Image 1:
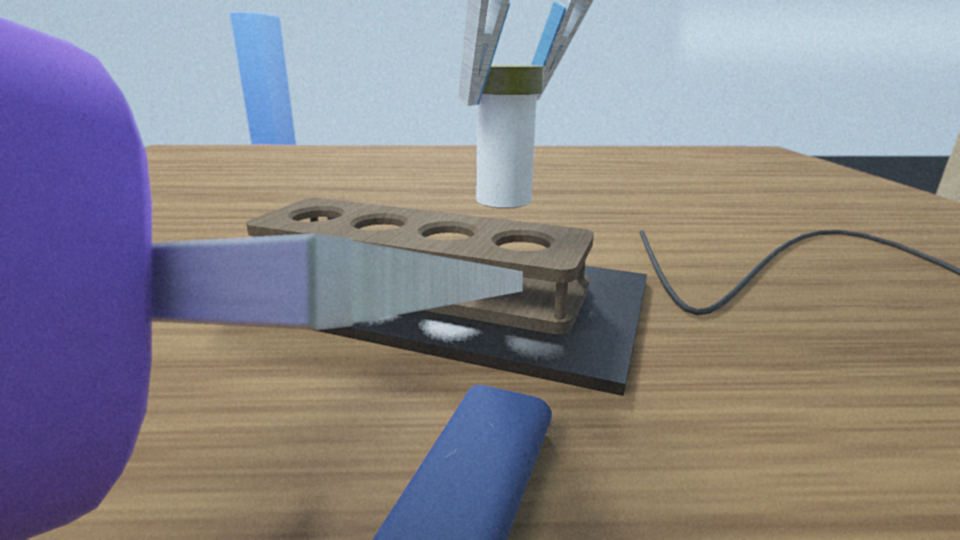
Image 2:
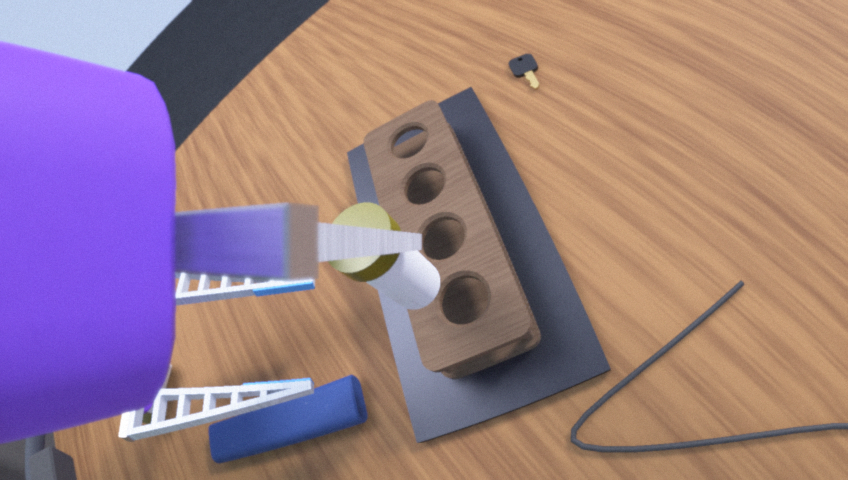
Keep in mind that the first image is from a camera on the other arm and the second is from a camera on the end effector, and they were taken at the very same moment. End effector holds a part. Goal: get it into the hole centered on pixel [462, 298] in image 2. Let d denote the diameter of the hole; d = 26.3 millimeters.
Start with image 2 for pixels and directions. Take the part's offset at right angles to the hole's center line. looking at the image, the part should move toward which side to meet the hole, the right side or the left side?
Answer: the right side

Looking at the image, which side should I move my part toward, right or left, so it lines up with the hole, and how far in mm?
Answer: Right, 15 mm
